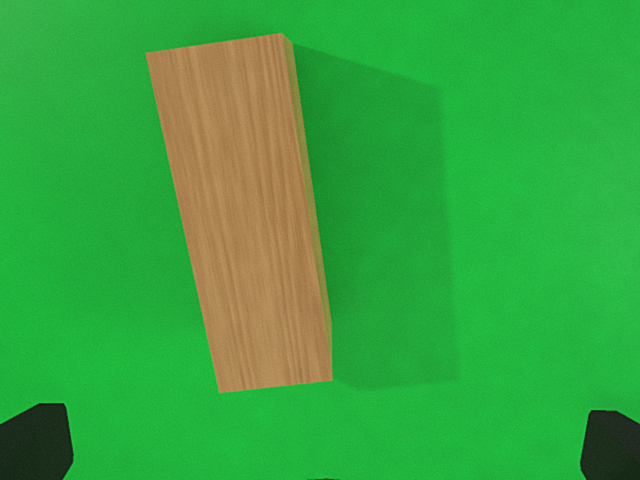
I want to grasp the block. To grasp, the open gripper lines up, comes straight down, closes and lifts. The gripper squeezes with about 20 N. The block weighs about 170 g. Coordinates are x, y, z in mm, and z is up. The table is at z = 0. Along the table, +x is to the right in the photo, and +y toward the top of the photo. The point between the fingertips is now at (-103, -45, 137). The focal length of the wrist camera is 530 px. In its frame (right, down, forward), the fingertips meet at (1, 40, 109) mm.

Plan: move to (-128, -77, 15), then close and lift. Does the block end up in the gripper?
Yes.

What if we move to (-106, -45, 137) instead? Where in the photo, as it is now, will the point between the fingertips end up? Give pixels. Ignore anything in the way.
(311, 434)

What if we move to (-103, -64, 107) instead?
(325, 422)

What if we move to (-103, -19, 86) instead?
(326, 241)

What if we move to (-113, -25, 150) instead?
(267, 383)

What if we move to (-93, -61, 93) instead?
(360, 384)

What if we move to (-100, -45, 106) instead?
(335, 358)

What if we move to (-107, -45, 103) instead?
(309, 353)
